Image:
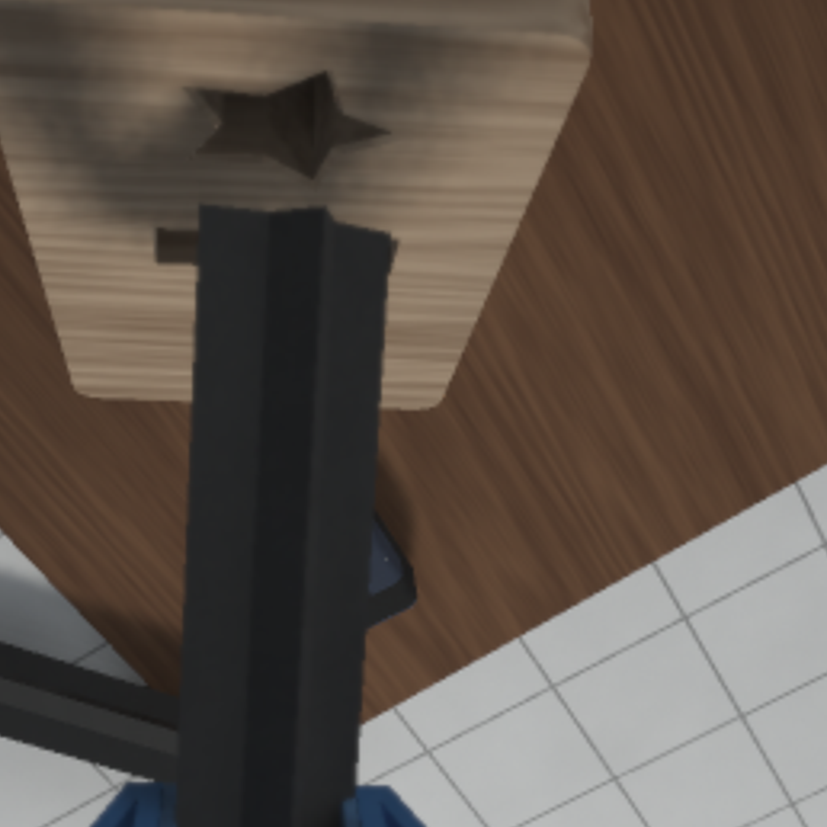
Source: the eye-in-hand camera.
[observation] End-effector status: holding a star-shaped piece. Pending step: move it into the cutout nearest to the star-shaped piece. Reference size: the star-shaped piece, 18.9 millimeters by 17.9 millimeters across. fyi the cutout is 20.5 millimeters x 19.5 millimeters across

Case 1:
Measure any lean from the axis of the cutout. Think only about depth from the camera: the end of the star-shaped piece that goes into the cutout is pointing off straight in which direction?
Toward the camera
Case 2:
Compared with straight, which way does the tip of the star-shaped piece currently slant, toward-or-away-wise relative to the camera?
Toward the camera
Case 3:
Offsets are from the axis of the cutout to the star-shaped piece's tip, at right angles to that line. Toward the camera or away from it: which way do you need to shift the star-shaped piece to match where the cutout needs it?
Away
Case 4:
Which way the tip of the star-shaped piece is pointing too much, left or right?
It points too much to the right.
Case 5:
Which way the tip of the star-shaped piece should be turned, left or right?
It should be turned to the left.
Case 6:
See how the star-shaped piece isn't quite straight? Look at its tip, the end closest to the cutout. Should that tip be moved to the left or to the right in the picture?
Left
